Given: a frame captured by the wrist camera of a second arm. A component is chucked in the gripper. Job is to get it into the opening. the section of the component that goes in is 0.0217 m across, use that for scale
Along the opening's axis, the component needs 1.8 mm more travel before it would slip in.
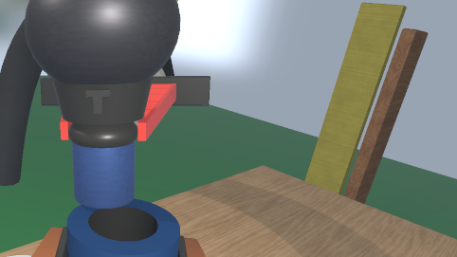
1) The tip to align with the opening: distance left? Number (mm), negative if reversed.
-6.7
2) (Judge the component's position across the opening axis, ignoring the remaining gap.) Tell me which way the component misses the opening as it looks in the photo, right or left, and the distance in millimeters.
Left, 6.7 millimeters
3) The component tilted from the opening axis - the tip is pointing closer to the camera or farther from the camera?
Closer
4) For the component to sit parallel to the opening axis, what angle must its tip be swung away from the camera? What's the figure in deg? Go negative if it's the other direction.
3.6
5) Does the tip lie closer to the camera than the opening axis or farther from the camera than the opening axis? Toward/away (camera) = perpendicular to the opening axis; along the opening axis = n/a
Farther
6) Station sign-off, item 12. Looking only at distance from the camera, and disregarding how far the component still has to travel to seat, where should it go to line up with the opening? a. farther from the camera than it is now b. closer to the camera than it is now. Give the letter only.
b
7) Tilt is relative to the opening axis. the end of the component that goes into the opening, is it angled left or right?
right
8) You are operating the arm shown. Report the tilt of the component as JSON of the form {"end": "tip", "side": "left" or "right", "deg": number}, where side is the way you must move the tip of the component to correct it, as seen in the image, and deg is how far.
{"end": "tip", "side": "left", "deg": 2.8}
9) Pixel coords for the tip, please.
(104, 196)
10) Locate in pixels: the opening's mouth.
(122, 222)
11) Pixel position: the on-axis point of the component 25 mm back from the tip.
(103, 128)
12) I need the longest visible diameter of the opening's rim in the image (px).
70
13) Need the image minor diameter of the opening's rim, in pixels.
35
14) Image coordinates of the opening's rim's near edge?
(123, 241)
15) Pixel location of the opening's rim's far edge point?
(122, 206)
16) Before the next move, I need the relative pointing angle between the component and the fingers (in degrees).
90.0
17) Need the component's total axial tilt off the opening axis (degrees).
4.6
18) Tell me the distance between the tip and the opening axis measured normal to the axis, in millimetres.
15.7
